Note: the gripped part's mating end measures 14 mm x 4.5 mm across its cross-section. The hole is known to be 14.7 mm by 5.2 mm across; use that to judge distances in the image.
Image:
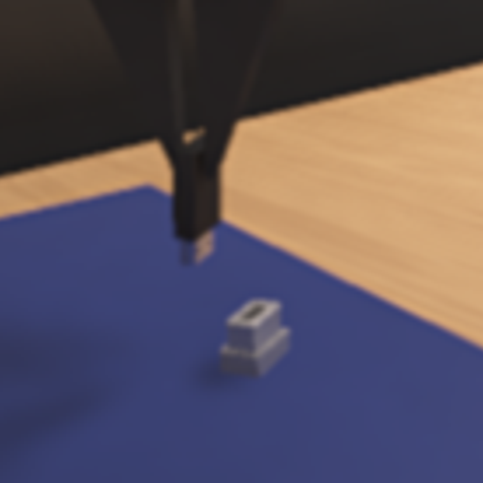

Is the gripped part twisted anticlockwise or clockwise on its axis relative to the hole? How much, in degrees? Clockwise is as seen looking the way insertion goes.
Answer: Can't tell exactly from this view: somewhere between 6 degrees clockwise and 32 degrees anticlockwise. A closer look or another angle would help.

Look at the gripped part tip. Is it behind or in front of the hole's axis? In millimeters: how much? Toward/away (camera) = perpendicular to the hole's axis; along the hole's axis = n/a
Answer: Hard to tell from this view: somewhere between 10.0 mm in front and 3.0 mm behind. I'd look again from closer, or from another side.

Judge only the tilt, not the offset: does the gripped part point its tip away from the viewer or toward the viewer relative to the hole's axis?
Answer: Away

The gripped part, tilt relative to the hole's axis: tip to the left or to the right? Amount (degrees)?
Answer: Left, 4 degrees

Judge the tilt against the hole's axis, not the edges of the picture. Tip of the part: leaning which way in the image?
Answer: Left

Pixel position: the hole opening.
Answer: (253, 312)

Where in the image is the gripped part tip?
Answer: (197, 256)

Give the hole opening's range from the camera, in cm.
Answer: 32.8 cm

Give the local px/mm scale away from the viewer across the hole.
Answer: 1.2

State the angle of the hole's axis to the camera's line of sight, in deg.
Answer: 68 degrees

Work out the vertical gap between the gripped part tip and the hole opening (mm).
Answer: 22.3 mm

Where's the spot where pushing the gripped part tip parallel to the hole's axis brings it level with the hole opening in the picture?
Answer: (202, 322)

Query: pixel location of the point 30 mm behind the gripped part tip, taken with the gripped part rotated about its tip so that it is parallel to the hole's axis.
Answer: (190, 159)
